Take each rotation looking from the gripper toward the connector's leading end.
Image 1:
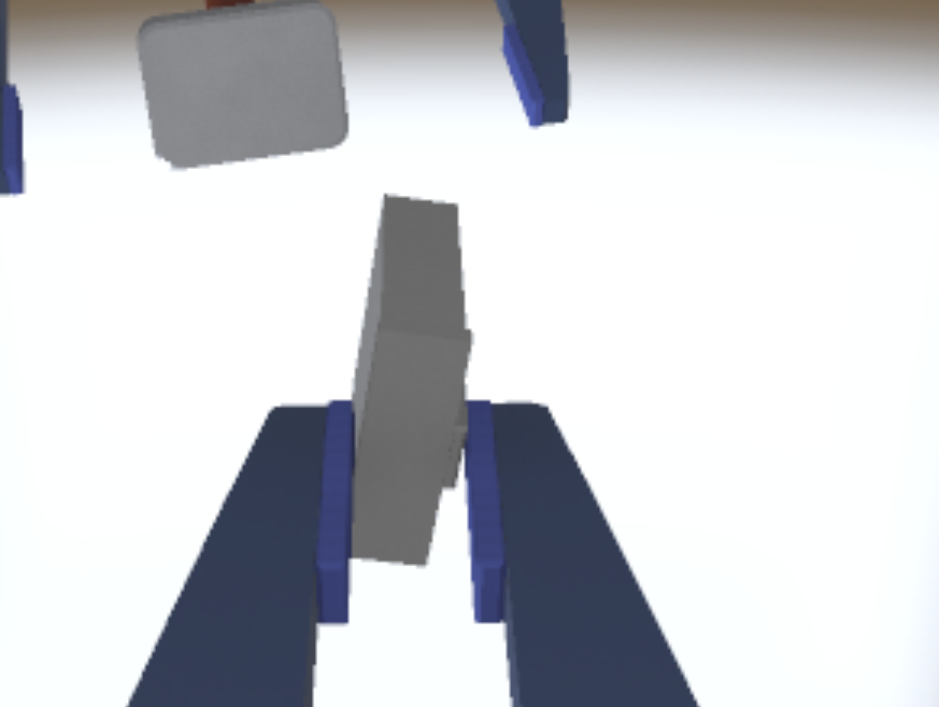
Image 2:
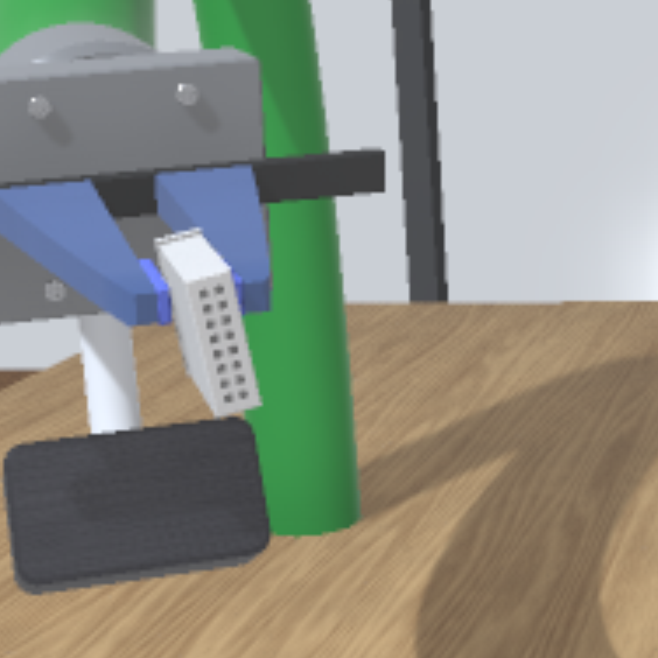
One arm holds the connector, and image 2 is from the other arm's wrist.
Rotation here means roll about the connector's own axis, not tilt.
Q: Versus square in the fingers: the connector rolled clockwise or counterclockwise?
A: clockwise
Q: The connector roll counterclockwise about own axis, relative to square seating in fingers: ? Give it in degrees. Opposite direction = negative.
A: -9
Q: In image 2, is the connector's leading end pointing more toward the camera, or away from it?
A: toward
